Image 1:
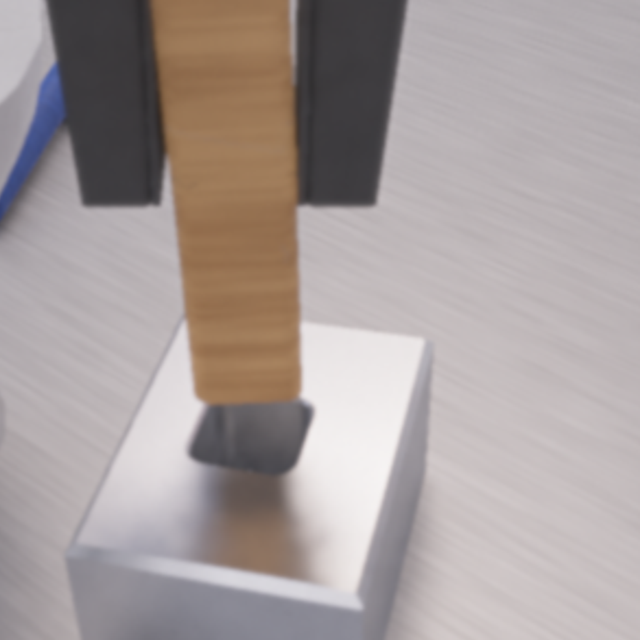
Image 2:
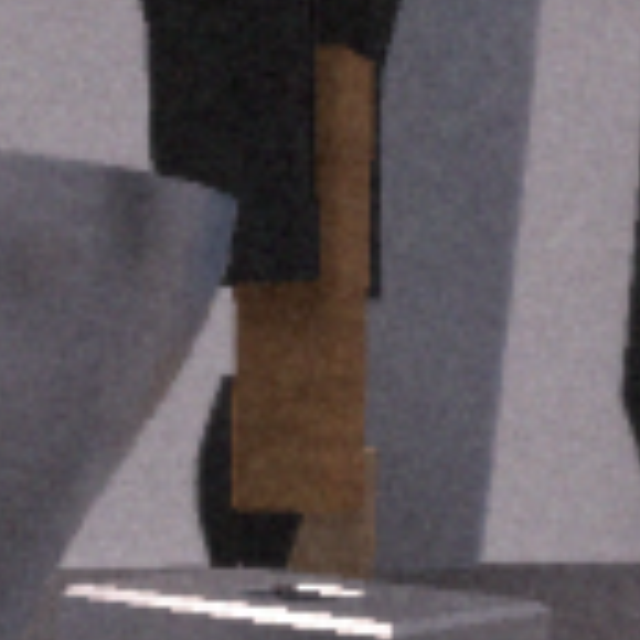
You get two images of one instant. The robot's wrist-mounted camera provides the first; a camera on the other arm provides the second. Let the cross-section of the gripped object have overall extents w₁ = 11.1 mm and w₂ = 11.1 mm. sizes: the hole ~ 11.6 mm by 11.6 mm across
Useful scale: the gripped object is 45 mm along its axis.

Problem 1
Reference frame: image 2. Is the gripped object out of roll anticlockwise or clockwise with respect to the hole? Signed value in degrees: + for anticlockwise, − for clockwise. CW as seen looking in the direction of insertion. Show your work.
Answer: Across its tip, its midline runs from x=246, y=505 to x=350, y=509
Matched to the hole, that would run from x=253, y=504 to x=343, y=510
So it's rolled about 15° anticlockwise
Final answer: +15

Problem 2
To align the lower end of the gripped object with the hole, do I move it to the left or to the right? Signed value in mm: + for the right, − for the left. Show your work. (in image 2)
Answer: Tip at x=297, y=507, hole at x=295, y=592
Gap along the axis ≈ 8.6 mm
Pushed straight in, it lands at x=294, y=592
Its miss has a component of 0.6 px to the left
Scale that way ≈ 9.93 px/mm
Offset = 0.6 / 9.93 = 0.1 mm
Final answer: +0.1

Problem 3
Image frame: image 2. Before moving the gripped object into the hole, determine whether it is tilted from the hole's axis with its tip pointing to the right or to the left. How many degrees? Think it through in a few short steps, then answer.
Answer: Tip at x=297, y=507
20 mm back along its center line: x=301, y=307
If it were straight, that would be at x=305, y=308
The difference has a component of 3.8 px to the left
At about 10.07 px/mm, that's 3.8 / 10.07 = 0.4 mm
Its top leans asin(0.4 / 20) = 1° that way, so its tip points to the right
Final answer: Right, 1°

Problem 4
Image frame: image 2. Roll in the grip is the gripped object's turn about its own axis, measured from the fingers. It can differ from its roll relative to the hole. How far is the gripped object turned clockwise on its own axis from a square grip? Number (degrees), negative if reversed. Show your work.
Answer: Across its tip, its midline runs from x=246, y=505 to x=350, y=509
Square in the fingers, that would run from x=246, y=505 to x=350, y=509
So it's rolled about 0°
Final answer: 0

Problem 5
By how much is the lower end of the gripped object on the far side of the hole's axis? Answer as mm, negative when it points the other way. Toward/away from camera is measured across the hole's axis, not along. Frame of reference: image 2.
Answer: +0.1
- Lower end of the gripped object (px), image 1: x=248, y=367
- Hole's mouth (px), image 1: x=251, y=429
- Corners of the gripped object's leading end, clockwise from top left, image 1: x=195, y=335, x=301, y=331, x=304, y=400, x=192, y=405
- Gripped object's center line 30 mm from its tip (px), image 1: x=230, y=104
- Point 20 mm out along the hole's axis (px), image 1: x=242, y=278
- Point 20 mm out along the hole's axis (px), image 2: x=303, y=393
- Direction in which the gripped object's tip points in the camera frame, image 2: [-0.02, 0.98, 0.19]
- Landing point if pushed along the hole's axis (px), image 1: x=251, y=428
